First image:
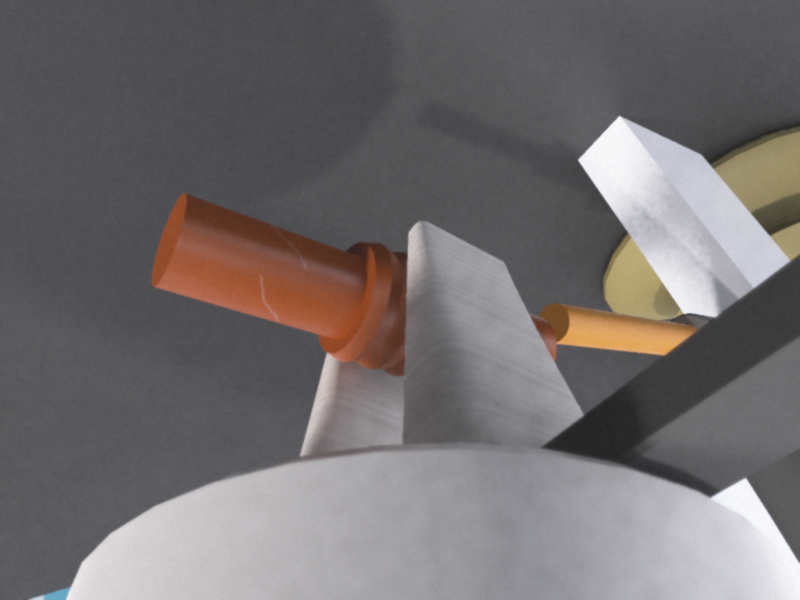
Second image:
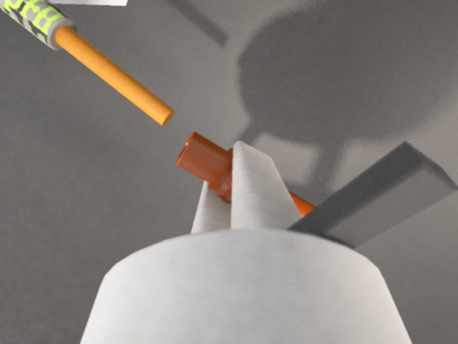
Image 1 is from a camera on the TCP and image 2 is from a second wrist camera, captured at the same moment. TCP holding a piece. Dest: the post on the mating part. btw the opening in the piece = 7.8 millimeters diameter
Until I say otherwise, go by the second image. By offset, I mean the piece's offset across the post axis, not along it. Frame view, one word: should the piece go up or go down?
up

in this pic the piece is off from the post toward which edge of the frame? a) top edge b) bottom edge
b

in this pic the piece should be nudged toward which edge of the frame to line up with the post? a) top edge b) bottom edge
a

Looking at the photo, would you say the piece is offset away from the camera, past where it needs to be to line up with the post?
No

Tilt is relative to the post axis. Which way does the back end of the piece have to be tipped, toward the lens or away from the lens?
Toward the lens

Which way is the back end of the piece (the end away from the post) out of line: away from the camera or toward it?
Away from the camera

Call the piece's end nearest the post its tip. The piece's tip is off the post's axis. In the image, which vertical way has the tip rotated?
Down

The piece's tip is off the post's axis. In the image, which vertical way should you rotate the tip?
Up

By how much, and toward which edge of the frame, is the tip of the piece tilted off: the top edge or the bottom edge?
8° toward the bottom edge
